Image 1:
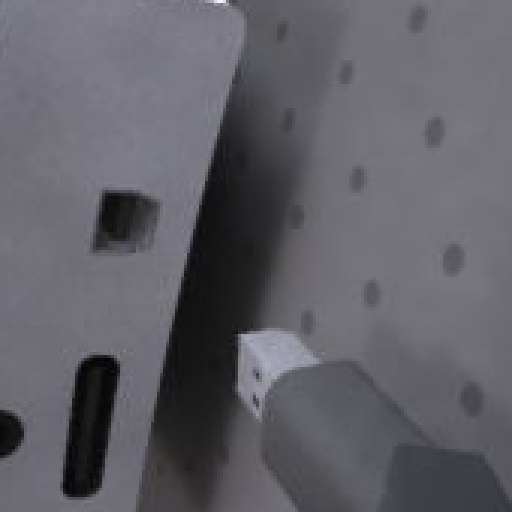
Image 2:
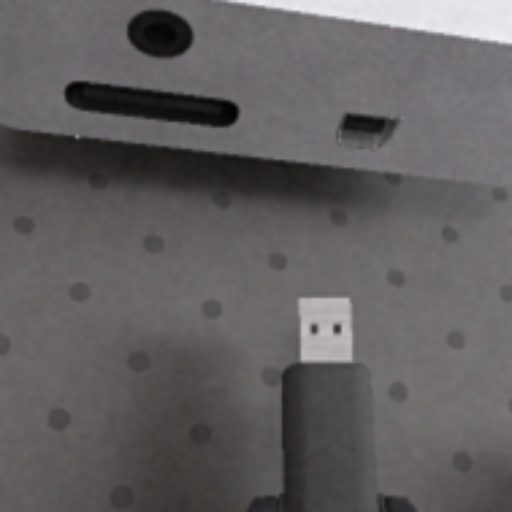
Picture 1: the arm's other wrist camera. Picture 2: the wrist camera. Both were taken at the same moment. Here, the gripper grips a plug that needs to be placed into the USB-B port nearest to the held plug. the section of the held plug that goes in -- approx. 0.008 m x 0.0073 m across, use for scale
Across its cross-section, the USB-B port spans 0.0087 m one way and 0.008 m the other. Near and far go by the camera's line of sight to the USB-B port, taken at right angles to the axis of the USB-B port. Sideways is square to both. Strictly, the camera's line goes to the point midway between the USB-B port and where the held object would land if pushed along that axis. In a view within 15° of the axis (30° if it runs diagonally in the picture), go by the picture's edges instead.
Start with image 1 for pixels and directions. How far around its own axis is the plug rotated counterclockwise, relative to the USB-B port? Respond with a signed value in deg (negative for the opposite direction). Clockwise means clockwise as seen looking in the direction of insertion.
11
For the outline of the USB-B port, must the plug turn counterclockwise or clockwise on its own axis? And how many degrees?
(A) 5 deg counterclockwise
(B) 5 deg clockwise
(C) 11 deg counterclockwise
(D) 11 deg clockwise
D
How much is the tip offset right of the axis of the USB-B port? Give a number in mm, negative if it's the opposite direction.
4.0
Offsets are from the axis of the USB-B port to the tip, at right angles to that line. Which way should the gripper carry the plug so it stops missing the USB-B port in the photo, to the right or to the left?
It should carry it to the left.
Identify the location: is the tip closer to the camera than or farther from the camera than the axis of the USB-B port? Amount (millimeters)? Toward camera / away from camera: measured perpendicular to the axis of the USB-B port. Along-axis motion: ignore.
Farther, 11.3 mm
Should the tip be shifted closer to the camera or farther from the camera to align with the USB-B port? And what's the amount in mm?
Closer, 11.3 mm
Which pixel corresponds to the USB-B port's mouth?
[126, 223]
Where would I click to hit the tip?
[264, 357]
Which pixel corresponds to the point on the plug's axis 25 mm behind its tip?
[367, 483]
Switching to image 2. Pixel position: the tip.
[323, 306]
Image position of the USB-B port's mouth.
[365, 131]
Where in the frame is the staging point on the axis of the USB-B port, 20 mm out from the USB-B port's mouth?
[371, 235]
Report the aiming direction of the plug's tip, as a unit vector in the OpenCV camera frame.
[0.00, -0.91, 0.41]
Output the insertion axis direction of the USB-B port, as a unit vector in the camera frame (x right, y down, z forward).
[0.00, -0.91, 0.41]
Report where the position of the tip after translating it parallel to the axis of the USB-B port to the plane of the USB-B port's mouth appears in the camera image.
[318, 165]
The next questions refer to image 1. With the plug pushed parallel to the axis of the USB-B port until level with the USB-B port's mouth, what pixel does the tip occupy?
[188, 260]
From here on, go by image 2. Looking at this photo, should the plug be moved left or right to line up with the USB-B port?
It should be moved right.
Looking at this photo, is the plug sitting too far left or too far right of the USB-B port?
It's sitting too far left.
